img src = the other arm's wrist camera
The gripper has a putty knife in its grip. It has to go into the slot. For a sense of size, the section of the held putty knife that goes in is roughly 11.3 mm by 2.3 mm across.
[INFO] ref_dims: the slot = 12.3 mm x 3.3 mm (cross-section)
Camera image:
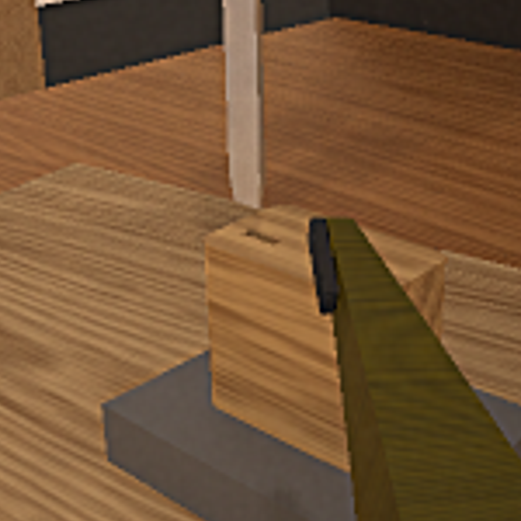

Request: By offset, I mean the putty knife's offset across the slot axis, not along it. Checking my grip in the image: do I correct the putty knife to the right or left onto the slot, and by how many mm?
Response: Right, 3.4 mm

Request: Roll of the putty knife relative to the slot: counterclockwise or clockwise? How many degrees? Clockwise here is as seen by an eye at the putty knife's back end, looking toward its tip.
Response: Unclear from this view: somewhere between 5° clockwise and 34° counterclockwise. A closer look or another angle would help.

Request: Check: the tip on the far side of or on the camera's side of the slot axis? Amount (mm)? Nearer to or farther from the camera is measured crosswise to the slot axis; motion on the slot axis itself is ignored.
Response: Hard to tell from this view: somewhere between 12.0 mm to the camera's side and 1.0 mm to the camera's side. I'd look again from closer, or from another side.
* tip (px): (247, 204)
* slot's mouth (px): (261, 237)
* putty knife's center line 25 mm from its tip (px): (245, 116)
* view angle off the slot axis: 67°
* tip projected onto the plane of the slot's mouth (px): (249, 243)
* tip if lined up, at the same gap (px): (260, 199)
